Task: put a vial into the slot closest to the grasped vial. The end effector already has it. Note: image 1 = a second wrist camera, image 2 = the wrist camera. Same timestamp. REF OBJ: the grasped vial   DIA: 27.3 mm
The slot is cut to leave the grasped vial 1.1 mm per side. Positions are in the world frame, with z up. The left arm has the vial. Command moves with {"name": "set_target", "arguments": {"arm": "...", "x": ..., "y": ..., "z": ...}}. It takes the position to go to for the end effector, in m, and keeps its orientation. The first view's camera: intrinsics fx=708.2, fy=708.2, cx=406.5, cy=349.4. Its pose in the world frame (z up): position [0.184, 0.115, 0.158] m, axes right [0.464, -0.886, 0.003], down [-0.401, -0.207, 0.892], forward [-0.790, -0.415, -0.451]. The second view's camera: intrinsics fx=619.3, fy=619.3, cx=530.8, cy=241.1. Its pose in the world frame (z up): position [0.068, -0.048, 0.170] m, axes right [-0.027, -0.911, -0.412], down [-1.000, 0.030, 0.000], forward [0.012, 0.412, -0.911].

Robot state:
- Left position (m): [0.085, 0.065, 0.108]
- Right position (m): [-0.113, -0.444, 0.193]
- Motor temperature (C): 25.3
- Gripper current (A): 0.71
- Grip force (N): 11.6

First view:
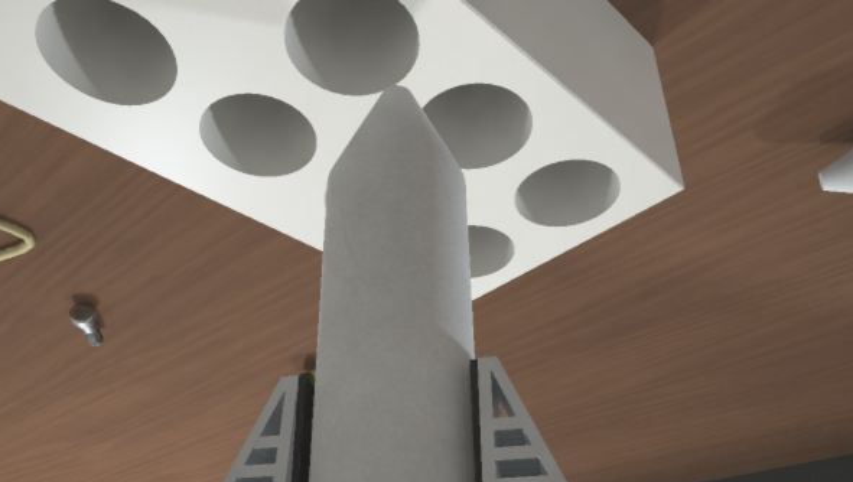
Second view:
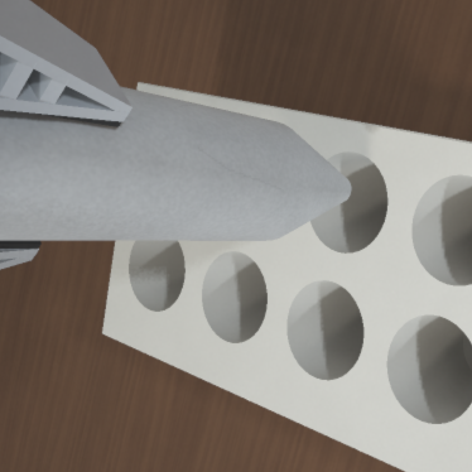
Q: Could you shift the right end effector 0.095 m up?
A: {"name": "set_target", "arguments": {"arm": "right", "x": -0.113, "y": -0.444, "z": 0.288}}
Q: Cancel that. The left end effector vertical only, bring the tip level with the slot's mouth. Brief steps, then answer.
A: Now at [0.085, 0.065, 0.108]
Move by [0.000, 0.000, -0.013]
x: 0.085 + 0.000 = 0.085
y: 0.065 + 0.000 = 0.065
z: 0.108 - 0.013 = 0.095
Answer: {"name": "set_target", "arguments": {"arm": "left", "x": 0.085, "y": 0.065, "z": 0.095}}
